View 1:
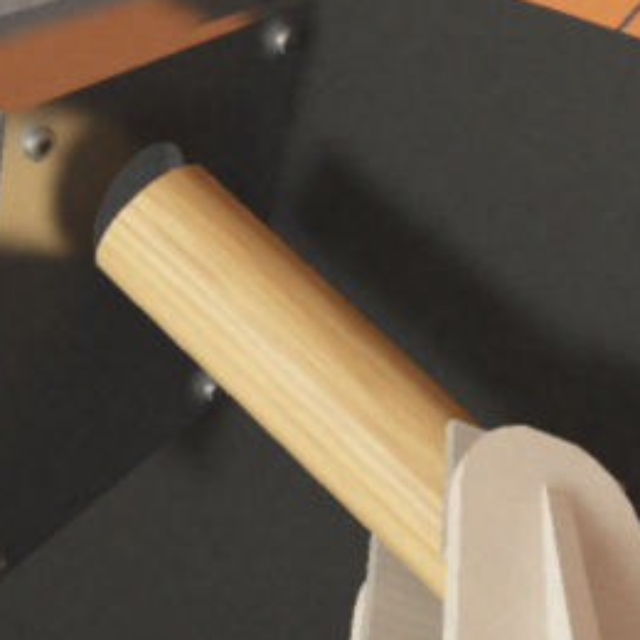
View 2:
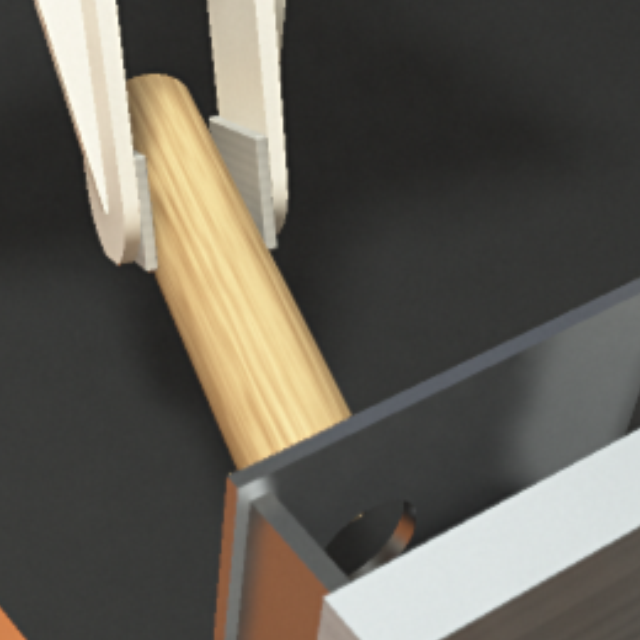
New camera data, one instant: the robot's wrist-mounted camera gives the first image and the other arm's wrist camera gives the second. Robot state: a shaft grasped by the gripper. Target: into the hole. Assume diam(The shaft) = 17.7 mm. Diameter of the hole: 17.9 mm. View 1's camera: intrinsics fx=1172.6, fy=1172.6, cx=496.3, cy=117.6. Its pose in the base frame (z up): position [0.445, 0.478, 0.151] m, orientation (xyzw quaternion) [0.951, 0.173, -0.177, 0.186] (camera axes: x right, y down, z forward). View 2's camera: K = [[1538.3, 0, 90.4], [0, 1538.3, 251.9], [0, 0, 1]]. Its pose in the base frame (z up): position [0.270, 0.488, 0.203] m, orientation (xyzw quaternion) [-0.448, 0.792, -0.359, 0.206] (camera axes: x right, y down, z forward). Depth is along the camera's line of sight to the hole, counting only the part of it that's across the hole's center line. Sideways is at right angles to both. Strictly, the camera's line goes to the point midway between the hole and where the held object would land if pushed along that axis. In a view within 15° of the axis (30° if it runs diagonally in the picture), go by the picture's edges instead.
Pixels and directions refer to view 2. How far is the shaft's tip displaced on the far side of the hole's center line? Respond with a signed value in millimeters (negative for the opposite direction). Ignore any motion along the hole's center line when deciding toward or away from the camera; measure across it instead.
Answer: -4
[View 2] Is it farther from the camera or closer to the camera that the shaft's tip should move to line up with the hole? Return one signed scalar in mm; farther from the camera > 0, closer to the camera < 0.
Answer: 4
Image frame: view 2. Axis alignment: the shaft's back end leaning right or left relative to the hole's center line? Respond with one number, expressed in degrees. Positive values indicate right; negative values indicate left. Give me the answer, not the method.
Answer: 15
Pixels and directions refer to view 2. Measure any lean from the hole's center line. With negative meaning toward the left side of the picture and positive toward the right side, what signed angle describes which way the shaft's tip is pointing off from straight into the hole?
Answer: -15°
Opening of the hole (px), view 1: (140, 203)
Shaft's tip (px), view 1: (152, 217)
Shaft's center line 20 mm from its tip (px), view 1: (261, 320)
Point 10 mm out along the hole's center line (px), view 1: (201, 235)
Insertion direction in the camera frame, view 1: [-0.88, -0.39, 0.27]
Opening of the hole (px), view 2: (351, 537)
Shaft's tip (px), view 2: (321, 500)
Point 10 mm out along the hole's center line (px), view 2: (307, 488)
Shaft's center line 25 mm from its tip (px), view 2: (258, 365)
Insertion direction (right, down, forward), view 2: [0.51, 0.56, -0.65]
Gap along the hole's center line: 5 mm
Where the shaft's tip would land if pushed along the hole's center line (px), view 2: (343, 524)
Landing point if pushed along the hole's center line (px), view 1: (122, 201)
